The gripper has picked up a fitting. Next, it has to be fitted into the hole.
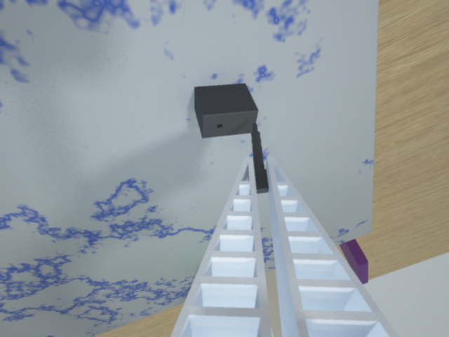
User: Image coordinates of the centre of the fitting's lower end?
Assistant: (254, 123)
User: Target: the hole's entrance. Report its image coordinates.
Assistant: (219, 126)
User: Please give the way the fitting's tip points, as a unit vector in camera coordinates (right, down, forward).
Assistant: [0.03, -0.64, 0.76]
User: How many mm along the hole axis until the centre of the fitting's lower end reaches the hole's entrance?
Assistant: 11.6 mm
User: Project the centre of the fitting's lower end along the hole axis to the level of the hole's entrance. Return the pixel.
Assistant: (250, 114)
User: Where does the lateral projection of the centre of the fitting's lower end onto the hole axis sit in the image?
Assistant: (222, 135)
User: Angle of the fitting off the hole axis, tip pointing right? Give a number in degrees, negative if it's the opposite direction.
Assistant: +11
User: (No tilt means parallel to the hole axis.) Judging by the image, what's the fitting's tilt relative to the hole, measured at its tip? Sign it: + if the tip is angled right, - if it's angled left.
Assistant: 11°
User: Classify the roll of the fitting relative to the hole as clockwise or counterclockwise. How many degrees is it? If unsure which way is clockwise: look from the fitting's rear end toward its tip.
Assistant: Hard to tell from this view: somewhere between 42° clockwise and 22° counterclockwise. I'd look again from closer, or from another side.
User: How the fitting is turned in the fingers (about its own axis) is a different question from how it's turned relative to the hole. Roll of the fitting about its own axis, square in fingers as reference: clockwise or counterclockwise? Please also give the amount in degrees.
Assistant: Unclear from this view: somewhere between 4° clockwise and 59° counterclockwise. A closer look or another angle would help.
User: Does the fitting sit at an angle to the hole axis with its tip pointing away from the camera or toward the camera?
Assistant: away
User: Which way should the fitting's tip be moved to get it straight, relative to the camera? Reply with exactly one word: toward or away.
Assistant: toward
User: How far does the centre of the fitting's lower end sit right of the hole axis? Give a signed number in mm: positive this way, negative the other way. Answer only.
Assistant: +26.5
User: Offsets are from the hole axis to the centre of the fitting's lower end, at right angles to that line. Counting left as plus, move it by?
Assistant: 26.5 mm
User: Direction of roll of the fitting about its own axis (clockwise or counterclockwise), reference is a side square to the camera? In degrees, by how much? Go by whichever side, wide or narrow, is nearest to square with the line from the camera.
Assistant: Can't tell exactly from this view: somewhere between 15° clockwise and 49° counterclockwise. I'd look again from closer, or from another side.
